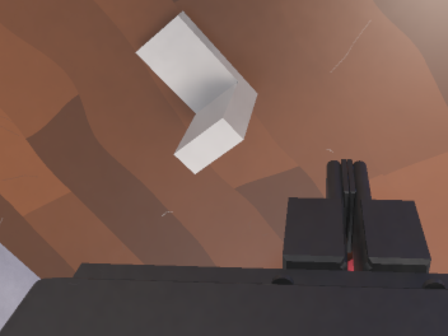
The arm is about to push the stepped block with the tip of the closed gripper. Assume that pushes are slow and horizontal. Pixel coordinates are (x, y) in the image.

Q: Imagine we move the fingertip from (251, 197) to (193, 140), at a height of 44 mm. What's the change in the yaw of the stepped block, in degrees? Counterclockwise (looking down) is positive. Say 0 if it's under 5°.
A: -39
